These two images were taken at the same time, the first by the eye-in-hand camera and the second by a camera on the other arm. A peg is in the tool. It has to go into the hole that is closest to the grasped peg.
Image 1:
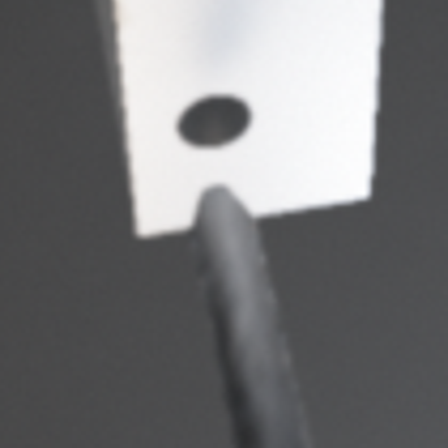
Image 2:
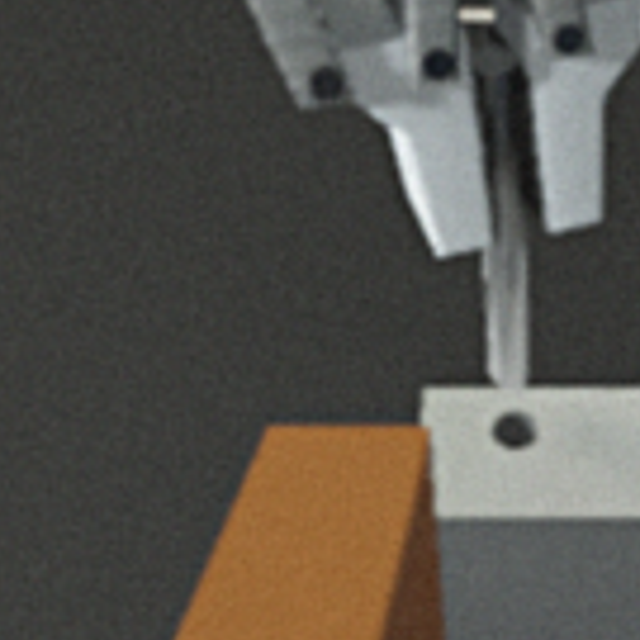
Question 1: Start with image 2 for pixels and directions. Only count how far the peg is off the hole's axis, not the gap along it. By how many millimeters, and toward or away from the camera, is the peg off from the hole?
2 mm away from the camera.
